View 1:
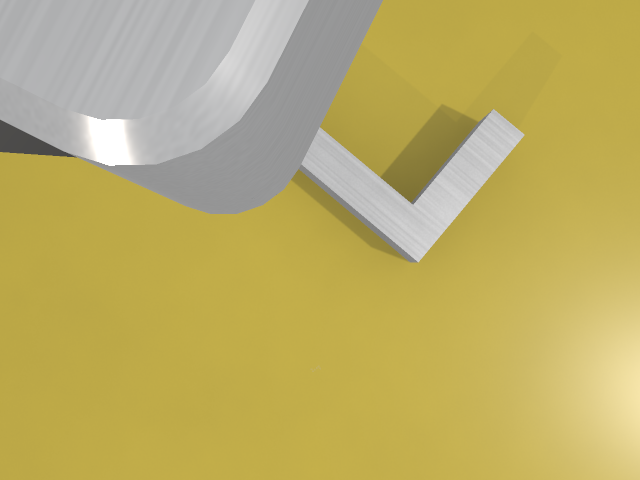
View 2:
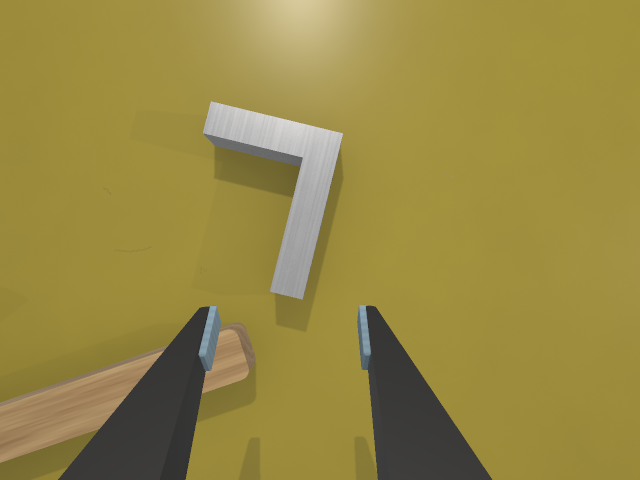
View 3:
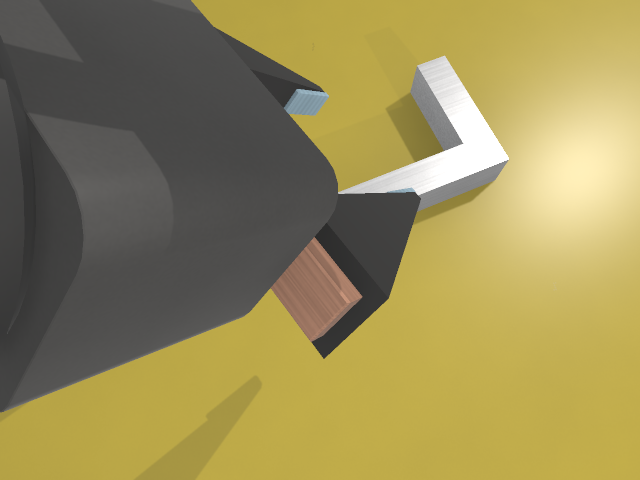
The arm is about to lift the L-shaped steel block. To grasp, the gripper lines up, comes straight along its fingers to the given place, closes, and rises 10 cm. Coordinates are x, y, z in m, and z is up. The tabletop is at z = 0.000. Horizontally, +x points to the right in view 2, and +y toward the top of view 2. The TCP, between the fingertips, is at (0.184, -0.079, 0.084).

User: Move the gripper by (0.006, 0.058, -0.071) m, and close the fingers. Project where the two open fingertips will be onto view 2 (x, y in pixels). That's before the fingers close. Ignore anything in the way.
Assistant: (265, 182) and (355, 181)

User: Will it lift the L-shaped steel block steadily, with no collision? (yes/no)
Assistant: yes

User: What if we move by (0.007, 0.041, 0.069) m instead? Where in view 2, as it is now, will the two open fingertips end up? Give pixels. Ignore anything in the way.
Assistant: (161, 128) and (436, 127)

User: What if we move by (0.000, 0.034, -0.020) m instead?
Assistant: (232, 218) and (352, 217)

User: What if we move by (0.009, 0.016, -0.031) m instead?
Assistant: (258, 265) and (370, 264)

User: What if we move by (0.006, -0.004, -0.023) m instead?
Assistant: (248, 316) and (367, 315)

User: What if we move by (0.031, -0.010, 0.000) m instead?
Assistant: (311, 343) and (449, 343)
